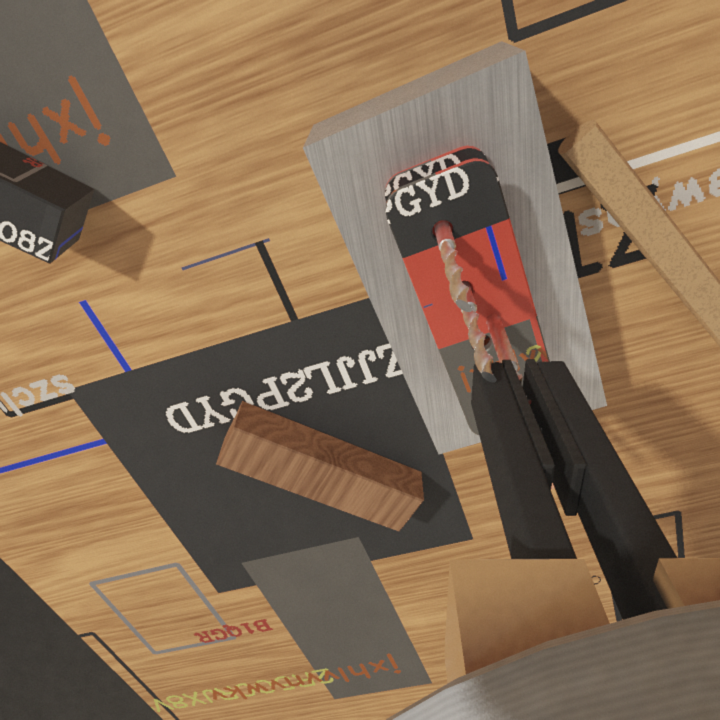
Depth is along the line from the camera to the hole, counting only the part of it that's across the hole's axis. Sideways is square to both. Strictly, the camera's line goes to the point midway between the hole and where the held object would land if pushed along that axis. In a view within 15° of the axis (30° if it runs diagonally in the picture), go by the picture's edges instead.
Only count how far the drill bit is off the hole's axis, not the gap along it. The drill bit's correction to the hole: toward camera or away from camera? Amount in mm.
Away from camera, 6 mm.
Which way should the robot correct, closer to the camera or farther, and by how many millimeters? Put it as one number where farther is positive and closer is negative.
+6 mm
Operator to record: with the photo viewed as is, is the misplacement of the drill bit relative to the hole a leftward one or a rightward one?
Rightward
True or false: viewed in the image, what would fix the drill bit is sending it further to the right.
False
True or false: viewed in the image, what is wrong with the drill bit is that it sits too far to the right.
True
